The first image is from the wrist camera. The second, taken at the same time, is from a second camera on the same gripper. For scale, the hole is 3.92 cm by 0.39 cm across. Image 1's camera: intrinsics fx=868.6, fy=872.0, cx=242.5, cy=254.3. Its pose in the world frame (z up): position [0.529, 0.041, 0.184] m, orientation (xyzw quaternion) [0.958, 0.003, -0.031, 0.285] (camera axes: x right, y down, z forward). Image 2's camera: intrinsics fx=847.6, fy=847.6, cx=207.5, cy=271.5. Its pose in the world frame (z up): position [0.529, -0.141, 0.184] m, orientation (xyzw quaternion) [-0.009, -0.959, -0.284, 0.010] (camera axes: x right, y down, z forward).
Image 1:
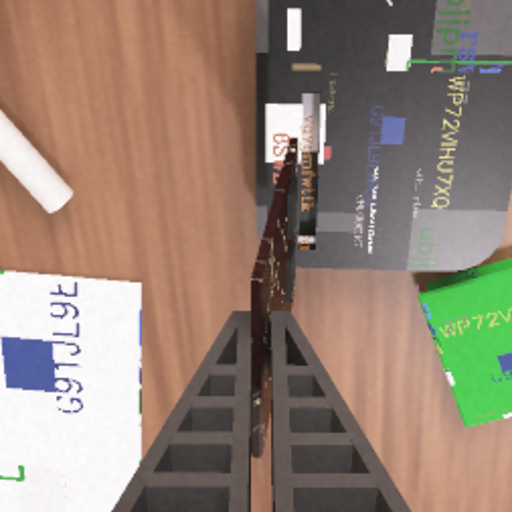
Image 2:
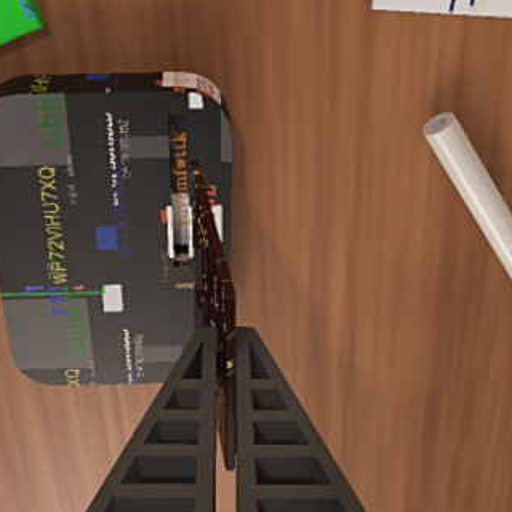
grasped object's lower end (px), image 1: (292, 219)
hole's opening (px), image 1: (309, 175)
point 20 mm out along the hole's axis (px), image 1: (309, 221)
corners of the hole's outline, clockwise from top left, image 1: (302, 91), (321, 92), (315, 249), (298, 249)
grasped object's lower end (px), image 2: (195, 240)
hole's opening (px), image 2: (179, 194)
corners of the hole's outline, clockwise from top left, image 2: (167, 114), (186, 113), (190, 266), (173, 267)
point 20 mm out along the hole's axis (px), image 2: (179, 239)
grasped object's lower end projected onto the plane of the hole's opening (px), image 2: (194, 195)
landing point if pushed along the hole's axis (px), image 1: (293, 173)
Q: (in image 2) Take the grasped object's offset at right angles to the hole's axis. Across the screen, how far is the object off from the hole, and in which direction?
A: 3.5 mm to the right
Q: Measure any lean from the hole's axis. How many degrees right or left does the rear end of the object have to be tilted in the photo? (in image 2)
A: 6° left.
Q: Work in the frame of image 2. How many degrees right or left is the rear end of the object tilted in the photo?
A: 6° right.
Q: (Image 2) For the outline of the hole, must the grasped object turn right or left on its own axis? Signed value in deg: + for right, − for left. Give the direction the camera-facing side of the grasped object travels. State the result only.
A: 0
